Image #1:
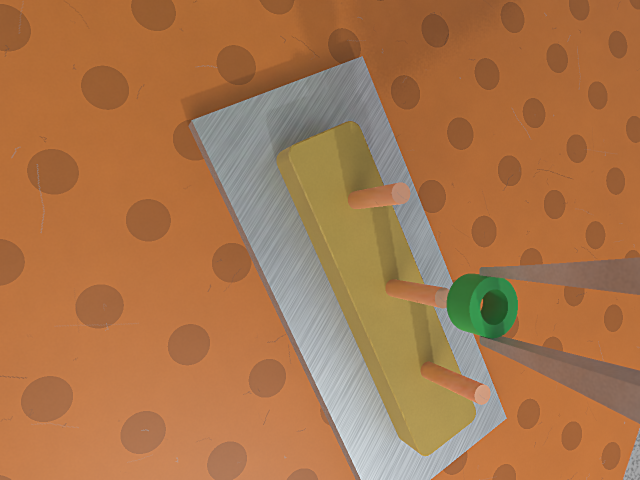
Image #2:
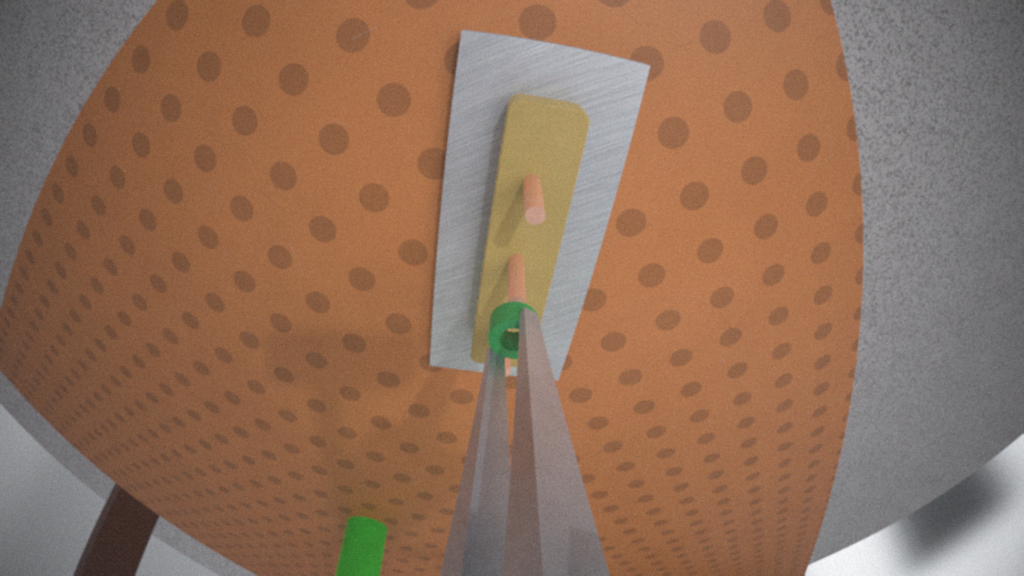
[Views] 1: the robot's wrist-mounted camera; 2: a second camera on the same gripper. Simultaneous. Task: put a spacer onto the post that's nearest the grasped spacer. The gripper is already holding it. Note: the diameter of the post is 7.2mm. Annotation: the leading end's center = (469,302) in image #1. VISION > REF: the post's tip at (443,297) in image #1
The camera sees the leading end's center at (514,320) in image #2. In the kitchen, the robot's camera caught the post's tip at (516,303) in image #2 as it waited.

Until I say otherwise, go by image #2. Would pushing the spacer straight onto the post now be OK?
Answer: Yes. It's lined up and straight, so push it straight on.
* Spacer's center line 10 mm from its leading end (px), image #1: (491,306)
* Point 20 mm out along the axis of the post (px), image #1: (483,305)
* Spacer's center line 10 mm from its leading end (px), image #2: (514,338)
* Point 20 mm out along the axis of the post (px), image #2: (517,336)
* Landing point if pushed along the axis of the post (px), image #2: (514,302)
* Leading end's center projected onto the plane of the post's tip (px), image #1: (446,297)
